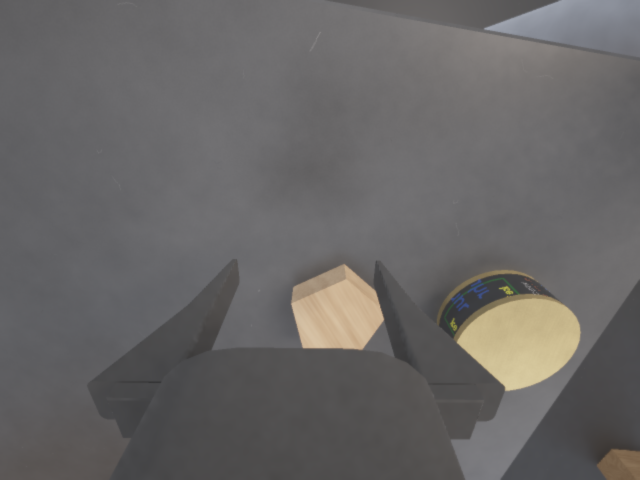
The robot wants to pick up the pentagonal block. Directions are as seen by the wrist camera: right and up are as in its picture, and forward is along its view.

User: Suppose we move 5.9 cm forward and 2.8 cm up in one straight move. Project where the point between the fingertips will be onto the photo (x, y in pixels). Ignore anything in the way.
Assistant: (309, 223)

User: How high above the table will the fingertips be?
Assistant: -0.9 cm

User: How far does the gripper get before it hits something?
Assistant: About 5.6 cm
